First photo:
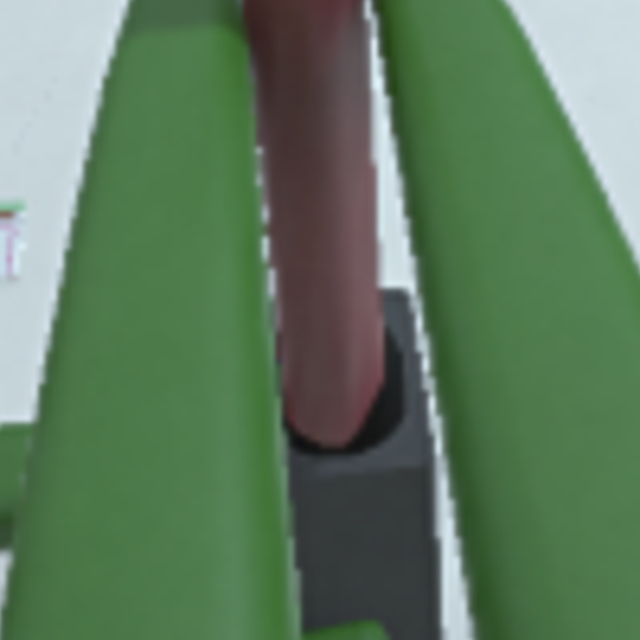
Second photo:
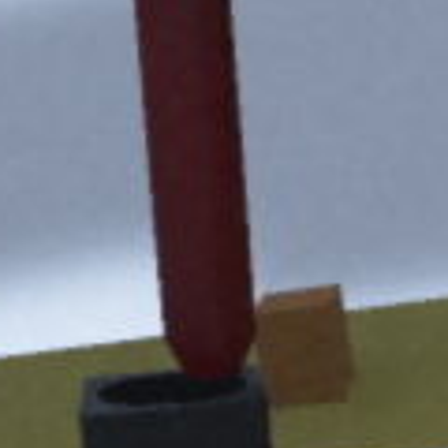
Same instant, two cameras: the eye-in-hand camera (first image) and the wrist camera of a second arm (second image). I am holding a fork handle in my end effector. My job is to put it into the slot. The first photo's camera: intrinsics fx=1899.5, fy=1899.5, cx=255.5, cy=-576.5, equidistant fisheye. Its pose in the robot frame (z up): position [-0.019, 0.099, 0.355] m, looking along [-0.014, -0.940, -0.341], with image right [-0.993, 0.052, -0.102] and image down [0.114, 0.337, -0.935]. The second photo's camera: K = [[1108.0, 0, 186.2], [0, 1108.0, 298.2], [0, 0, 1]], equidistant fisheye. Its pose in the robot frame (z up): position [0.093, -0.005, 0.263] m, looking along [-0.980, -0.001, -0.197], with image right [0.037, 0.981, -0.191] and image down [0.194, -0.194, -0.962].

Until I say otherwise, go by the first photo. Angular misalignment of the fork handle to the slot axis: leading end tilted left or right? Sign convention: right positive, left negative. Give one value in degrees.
-1
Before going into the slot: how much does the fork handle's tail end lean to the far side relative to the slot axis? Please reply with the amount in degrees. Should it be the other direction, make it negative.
0
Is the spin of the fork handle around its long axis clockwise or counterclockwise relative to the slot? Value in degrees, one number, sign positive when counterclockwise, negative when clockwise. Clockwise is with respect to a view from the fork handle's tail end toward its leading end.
-28
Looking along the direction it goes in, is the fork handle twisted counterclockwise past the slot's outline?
No.
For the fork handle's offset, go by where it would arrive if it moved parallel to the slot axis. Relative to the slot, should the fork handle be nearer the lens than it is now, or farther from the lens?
Farther
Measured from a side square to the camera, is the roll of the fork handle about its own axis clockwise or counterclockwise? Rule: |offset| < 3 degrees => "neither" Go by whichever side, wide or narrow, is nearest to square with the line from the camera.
clockwise
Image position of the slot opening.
[333, 382]
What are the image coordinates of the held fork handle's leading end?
[337, 416]
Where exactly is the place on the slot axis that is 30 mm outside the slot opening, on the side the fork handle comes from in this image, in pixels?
[308, 151]
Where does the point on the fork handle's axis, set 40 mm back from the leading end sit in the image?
[313, 89]
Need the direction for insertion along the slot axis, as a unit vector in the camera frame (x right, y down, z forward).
[0.09, 0.89, 0.44]
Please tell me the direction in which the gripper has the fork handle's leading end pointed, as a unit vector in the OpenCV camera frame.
[0.07, 0.89, 0.44]
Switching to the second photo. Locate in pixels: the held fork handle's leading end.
[212, 373]
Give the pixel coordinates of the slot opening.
[171, 387]
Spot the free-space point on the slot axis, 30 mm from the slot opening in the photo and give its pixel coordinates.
[146, 98]
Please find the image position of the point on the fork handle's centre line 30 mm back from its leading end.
[188, 83]
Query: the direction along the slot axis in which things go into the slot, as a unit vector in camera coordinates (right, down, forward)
[0.08, 0.98, 0.19]
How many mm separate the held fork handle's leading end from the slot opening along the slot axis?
1.2 mm
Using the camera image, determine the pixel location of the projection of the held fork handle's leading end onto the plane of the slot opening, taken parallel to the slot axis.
[213, 384]
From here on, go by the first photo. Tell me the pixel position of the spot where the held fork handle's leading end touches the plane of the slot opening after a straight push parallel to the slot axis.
[338, 424]
